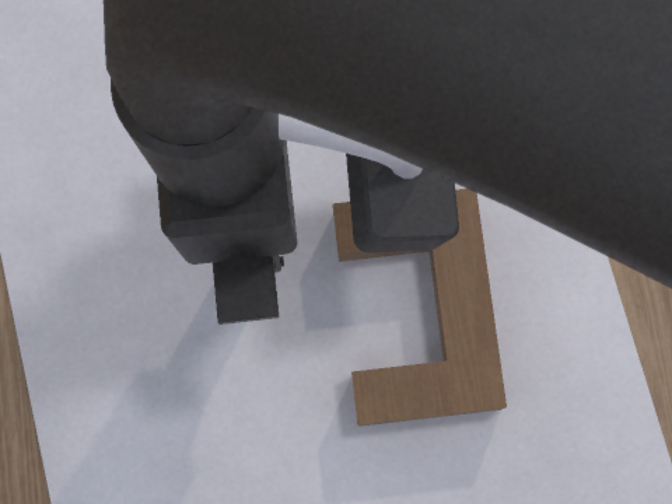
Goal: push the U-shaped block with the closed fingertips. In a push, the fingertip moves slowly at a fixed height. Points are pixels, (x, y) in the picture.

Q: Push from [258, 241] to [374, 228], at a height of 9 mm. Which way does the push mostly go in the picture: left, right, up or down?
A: right

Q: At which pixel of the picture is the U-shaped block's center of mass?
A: [430, 305]

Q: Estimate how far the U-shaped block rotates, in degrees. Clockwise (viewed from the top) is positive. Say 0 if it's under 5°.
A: 17
